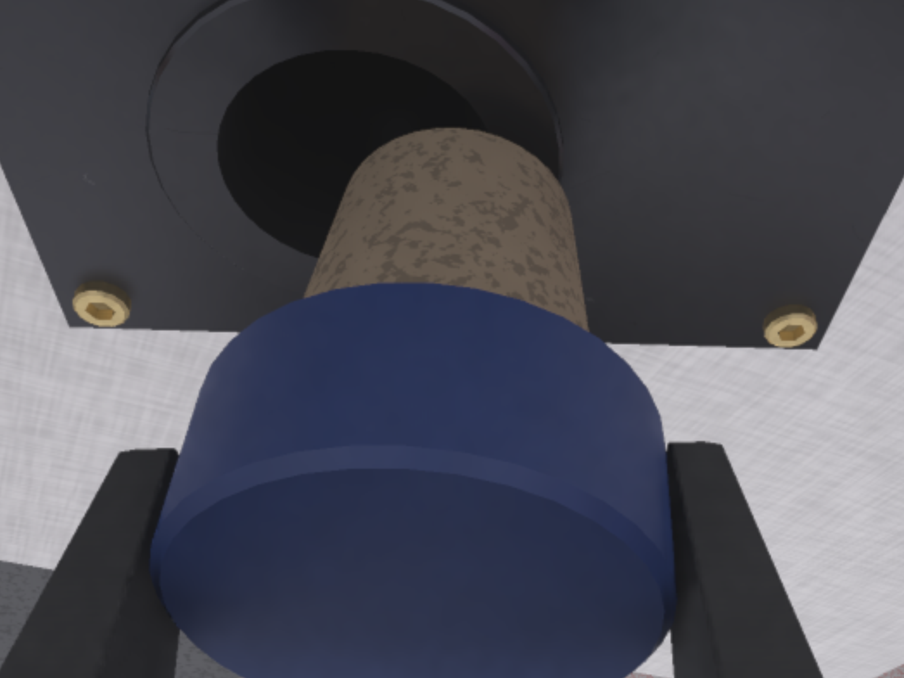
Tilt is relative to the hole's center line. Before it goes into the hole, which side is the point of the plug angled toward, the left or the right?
It's angled toward the right.
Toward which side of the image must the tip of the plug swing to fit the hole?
Left
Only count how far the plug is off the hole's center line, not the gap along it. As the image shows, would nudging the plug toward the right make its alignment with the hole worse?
Yes
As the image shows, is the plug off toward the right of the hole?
Yes
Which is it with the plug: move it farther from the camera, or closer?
Move it closer to the camera, 3.2 mm.
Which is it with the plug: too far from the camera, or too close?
Too far from the camera, 3.2 mm.
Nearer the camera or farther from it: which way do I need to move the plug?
Nearer the camera.
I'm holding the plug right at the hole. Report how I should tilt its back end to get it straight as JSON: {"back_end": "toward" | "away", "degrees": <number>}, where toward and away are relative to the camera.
{"back_end": "away", "degrees": 4}
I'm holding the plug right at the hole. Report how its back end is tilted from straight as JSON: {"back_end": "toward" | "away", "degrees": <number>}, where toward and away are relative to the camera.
{"back_end": "toward", "degrees": 4}
